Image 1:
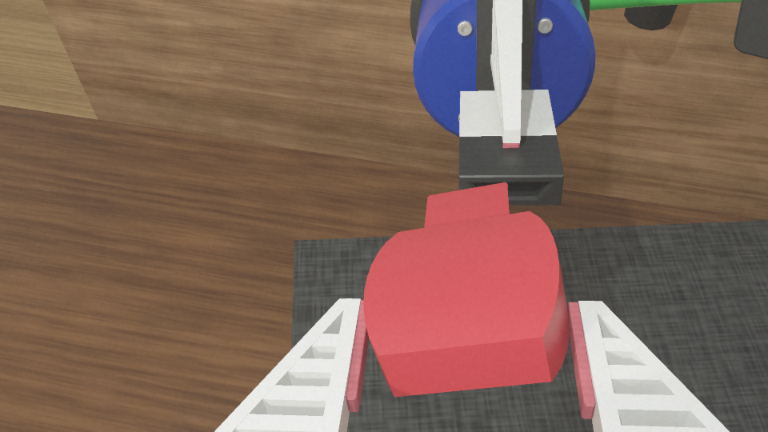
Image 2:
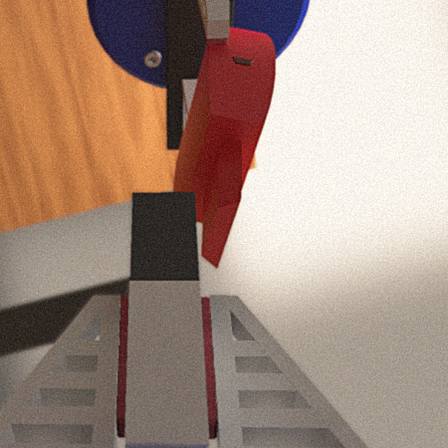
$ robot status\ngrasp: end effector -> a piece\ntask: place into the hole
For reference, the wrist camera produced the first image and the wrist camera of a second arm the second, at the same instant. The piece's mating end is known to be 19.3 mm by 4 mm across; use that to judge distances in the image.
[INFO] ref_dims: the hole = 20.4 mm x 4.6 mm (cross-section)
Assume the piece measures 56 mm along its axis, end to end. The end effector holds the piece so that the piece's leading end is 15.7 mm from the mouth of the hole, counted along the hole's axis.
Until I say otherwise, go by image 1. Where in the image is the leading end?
[468, 195]
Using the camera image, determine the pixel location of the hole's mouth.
[510, 191]
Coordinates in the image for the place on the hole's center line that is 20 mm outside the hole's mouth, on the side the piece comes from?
[514, 240]
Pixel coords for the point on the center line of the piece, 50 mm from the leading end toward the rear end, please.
[465, 344]
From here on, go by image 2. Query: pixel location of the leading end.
[218, 234]
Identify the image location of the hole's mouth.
[164, 251]
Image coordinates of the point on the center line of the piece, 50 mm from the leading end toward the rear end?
[222, 92]
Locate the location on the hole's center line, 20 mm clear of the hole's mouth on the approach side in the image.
[163, 176]
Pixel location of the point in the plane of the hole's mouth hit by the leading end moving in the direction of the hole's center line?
[224, 295]
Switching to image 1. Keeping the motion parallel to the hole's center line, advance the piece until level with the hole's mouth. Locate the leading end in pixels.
[468, 158]
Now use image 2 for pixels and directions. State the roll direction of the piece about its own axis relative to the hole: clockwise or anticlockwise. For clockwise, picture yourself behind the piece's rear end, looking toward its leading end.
anticlockwise
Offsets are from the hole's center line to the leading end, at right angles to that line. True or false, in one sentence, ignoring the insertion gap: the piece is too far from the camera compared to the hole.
True, it is too far from the camera.
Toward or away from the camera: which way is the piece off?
Away from the camera
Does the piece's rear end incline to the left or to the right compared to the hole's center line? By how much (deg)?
right, 4°
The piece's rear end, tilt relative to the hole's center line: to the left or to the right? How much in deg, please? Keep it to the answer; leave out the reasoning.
right, 4°
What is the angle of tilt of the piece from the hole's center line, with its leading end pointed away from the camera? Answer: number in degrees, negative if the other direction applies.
-1
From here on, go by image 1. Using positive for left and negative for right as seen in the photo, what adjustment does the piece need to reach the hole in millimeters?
-10 mm
